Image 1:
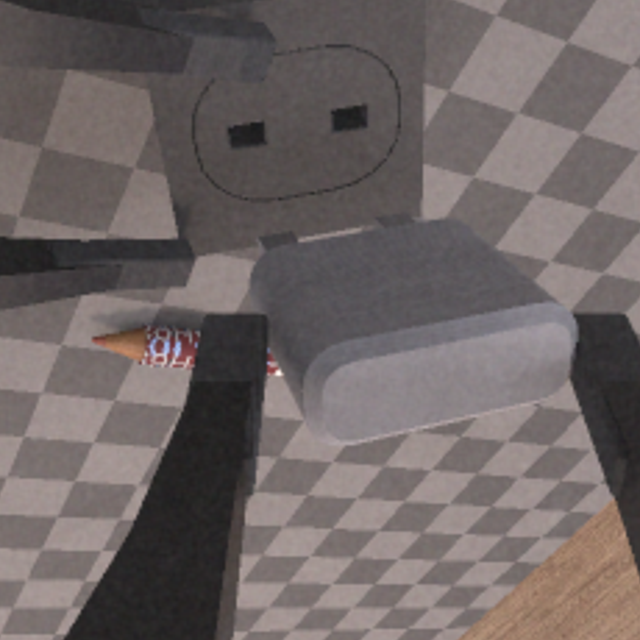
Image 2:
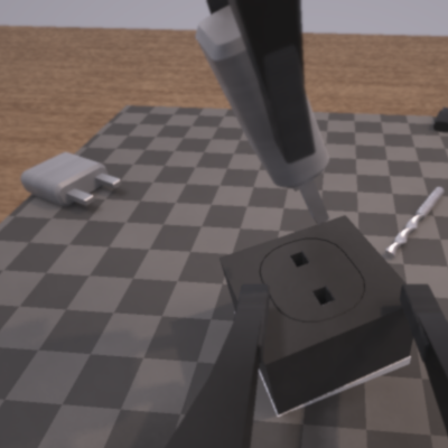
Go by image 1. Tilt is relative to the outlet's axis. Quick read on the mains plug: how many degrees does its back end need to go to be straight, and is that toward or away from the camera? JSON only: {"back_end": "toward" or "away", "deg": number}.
{"back_end": "away", "deg": 13.9}
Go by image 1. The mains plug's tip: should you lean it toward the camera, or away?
toward
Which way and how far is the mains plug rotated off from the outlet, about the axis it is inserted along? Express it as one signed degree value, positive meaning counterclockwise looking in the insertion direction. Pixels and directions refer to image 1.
-3.9°
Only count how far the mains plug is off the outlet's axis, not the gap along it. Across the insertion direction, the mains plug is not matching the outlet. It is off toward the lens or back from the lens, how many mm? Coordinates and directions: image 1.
Back from the lens, 1.0 mm.
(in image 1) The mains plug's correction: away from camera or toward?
Toward the camera.
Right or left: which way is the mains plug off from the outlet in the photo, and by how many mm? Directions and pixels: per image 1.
Left, 1.0 mm
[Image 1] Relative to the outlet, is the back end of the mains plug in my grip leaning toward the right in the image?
Yes
